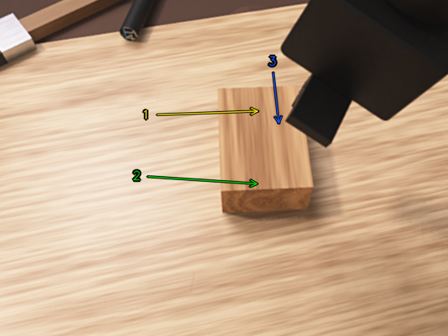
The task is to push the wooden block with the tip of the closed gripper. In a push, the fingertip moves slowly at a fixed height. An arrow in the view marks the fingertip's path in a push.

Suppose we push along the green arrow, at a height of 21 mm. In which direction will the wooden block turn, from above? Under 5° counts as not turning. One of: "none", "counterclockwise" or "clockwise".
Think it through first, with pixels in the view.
The push goes from [147, 176] to [256, 183].
In the view, it goes mostly right.
The center of mass is at [261, 147].
The push's line passes below the center of mass.
Pushing right, below the center of mass, turns it counterclockwise.
Answer: counterclockwise
